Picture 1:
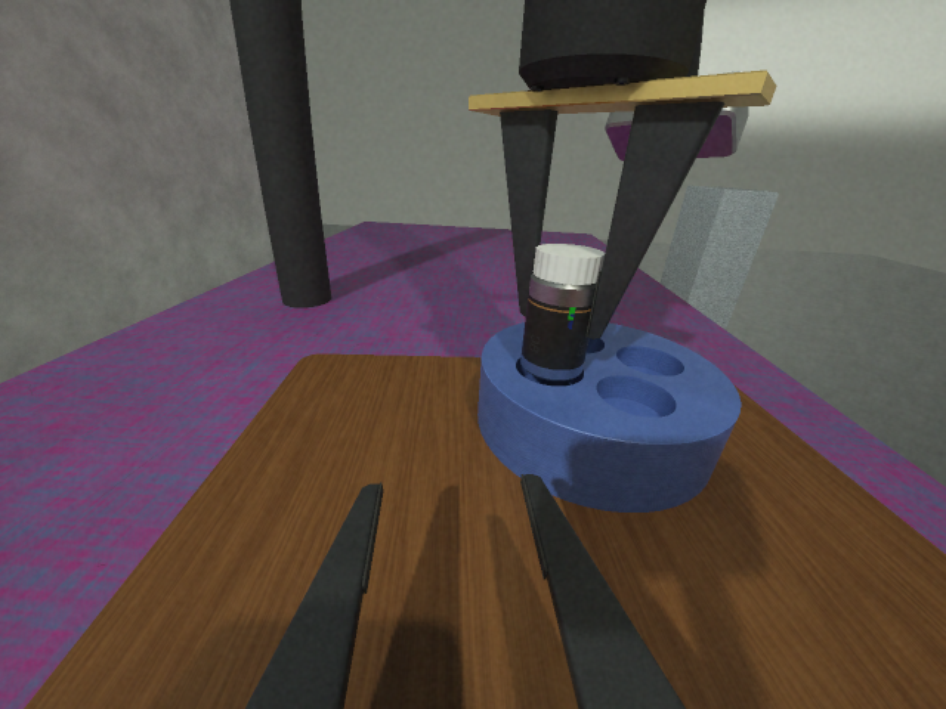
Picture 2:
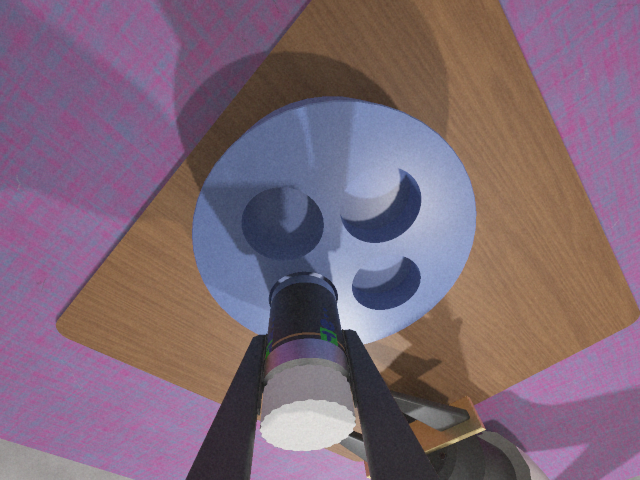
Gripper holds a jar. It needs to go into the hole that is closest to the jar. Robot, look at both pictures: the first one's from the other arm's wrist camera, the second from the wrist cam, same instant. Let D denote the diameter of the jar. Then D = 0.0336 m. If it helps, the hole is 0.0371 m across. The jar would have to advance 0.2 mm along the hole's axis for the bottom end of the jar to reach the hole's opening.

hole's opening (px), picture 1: (549, 368)
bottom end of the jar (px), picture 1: (550, 367)
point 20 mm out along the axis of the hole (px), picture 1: (554, 335)
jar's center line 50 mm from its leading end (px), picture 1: (565, 278)
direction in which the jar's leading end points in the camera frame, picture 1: [-0.05, 0.89, 0.46]
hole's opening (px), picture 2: (303, 299)
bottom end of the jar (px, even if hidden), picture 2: (303, 298)
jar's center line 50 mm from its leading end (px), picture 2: (307, 388)
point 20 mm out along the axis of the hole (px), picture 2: (304, 328)
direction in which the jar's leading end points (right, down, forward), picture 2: [-0.08, -0.49, 0.87]
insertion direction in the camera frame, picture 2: [-0.08, -0.49, 0.87]
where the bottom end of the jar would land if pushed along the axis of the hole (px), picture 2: (303, 298)
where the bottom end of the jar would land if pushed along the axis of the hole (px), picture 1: (550, 367)
